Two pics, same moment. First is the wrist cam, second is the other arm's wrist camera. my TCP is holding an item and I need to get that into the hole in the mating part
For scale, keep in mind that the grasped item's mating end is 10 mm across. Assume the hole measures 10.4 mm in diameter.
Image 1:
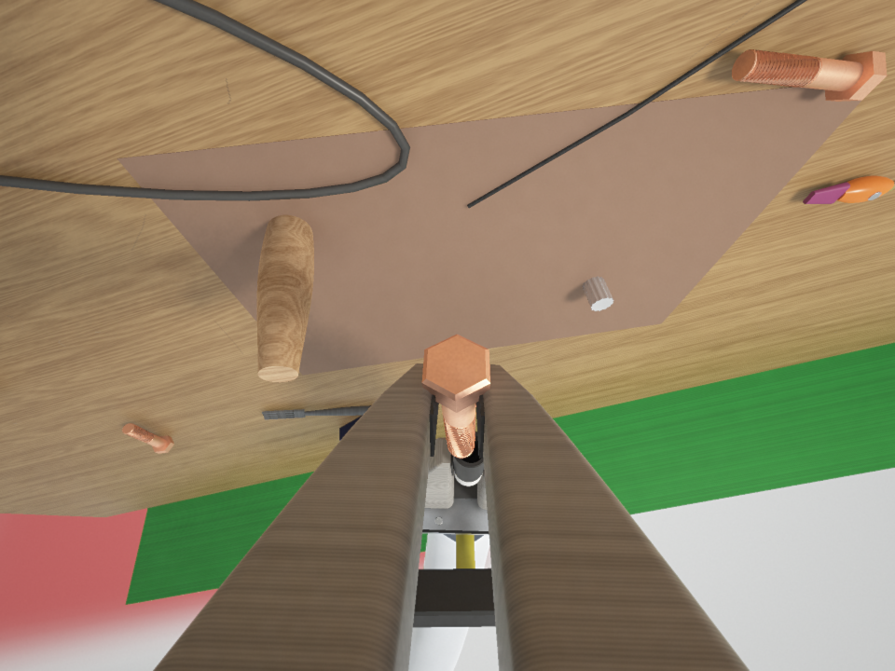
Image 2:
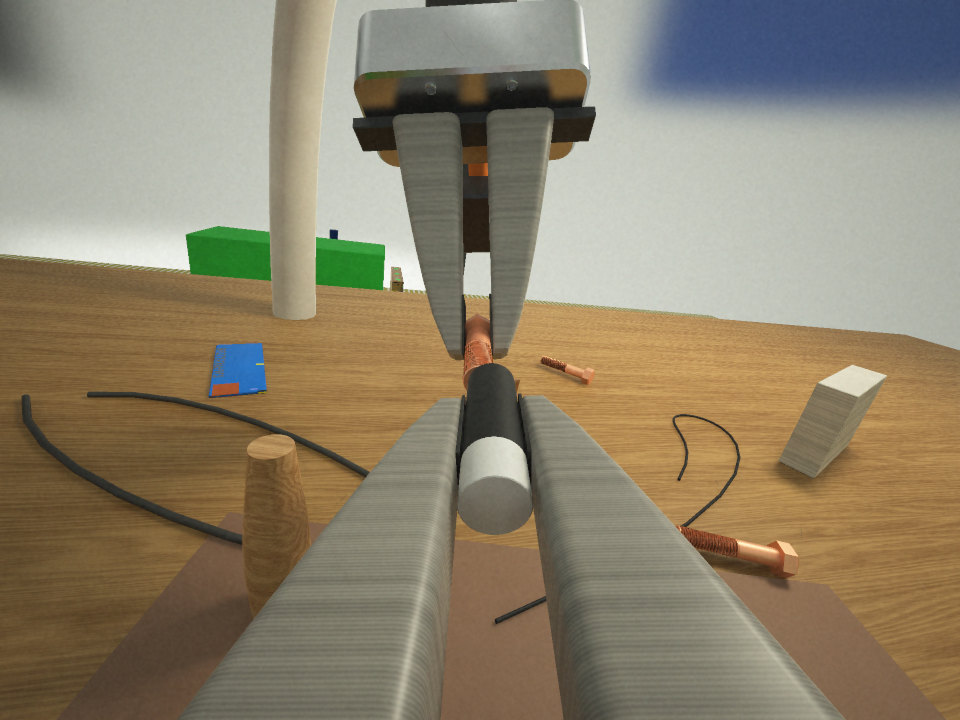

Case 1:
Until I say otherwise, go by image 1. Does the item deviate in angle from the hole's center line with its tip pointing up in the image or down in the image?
Down
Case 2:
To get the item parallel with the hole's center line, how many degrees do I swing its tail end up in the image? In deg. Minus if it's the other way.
-5
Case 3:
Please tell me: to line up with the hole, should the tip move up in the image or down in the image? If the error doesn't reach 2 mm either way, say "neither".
neither
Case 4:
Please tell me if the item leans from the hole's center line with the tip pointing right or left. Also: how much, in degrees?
Right, 1°
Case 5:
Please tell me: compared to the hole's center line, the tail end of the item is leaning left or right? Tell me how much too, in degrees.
Left, 1°
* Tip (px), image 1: (461,444)
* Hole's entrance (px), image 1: (470,448)
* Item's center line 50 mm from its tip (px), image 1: (457,381)
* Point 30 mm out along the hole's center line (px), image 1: (473,426)
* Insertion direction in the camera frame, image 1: [0.03, 0.48, 0.87]
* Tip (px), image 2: (478,381)
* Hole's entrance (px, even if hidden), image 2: (491,384)
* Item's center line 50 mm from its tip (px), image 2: (478,338)
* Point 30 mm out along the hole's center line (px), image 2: (490,346)
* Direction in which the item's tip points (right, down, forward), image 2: [0.01, 0.31, -0.95]
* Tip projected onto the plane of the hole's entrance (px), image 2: (478,386)
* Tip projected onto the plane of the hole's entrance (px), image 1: (460,446)
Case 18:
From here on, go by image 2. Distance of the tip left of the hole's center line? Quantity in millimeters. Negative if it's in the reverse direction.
+3.6
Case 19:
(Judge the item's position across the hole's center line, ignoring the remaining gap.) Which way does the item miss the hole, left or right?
left
